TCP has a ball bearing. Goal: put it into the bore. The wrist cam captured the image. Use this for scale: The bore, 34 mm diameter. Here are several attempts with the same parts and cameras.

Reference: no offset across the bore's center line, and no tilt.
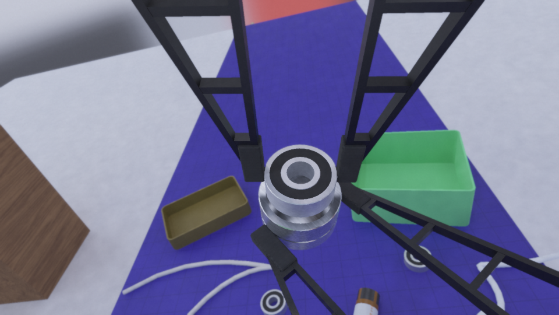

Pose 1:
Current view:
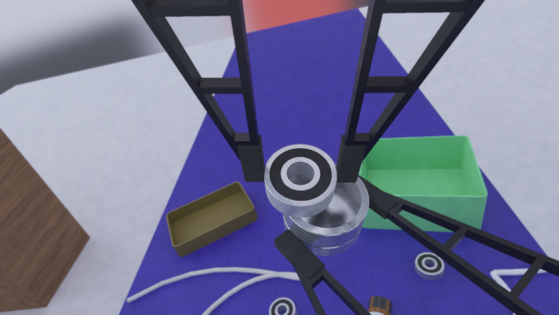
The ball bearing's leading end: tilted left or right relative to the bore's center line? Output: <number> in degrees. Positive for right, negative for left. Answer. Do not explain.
0
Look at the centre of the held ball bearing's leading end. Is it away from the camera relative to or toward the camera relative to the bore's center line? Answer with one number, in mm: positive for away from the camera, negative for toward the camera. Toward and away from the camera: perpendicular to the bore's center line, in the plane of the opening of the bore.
3.0
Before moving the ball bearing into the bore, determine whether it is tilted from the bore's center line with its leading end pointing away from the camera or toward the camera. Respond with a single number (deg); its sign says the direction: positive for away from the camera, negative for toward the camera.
4

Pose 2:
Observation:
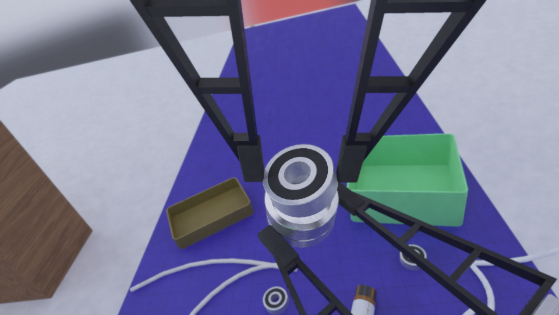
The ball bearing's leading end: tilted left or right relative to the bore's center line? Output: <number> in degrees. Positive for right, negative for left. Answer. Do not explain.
15
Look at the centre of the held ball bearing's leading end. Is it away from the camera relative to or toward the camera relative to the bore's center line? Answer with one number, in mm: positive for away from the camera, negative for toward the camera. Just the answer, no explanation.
-9.1

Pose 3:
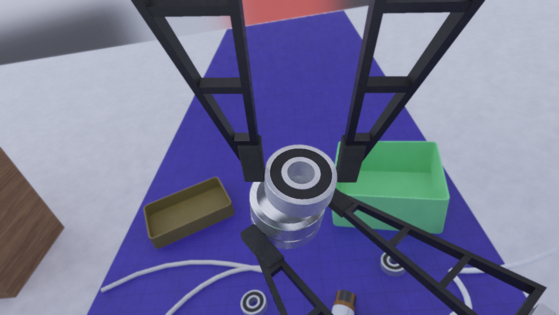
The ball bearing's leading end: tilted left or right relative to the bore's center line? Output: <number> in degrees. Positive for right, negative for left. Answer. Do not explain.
0
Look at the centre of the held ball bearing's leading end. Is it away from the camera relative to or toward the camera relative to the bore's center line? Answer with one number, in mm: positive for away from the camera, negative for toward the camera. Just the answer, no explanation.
-4.6
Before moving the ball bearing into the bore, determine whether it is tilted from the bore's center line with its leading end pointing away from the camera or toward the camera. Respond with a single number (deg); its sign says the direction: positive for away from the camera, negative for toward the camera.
0

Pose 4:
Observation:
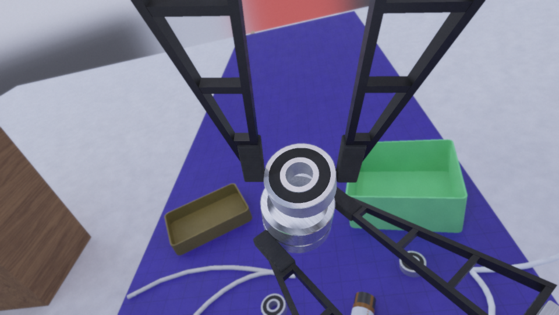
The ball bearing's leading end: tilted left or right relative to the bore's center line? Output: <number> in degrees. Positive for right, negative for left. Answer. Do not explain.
7
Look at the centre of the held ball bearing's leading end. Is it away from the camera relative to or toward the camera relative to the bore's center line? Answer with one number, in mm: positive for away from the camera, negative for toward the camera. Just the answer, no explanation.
-5.6
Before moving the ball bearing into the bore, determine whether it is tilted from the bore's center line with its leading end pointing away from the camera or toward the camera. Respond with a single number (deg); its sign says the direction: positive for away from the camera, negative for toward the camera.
9

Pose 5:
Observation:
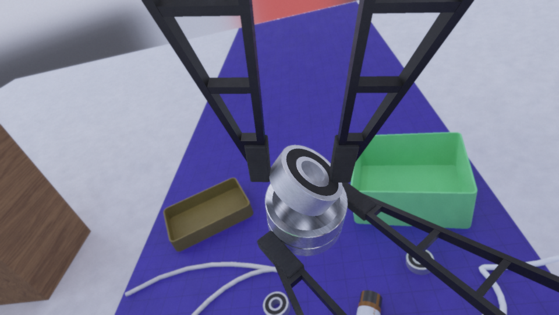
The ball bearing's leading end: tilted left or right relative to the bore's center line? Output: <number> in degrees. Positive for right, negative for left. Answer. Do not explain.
-30
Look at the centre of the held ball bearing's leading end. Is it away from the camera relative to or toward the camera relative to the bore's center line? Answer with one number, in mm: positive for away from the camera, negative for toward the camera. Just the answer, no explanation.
0.6
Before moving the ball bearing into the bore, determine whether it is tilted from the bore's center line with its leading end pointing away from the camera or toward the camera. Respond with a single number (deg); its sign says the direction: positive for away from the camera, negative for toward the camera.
-15

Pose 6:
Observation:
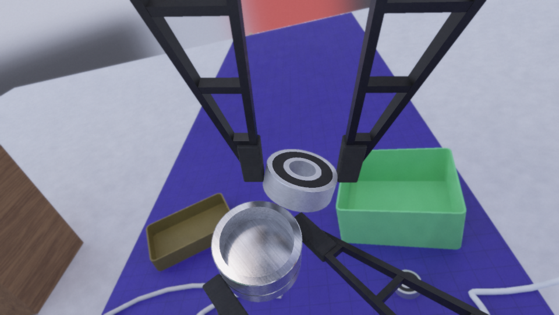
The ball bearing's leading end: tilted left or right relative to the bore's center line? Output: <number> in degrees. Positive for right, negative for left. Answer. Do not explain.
-13
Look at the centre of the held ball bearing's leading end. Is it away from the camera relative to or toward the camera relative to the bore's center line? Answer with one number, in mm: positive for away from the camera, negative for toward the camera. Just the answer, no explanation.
21.5
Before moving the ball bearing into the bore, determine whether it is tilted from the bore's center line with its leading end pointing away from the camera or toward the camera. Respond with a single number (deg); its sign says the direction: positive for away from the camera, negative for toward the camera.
-18
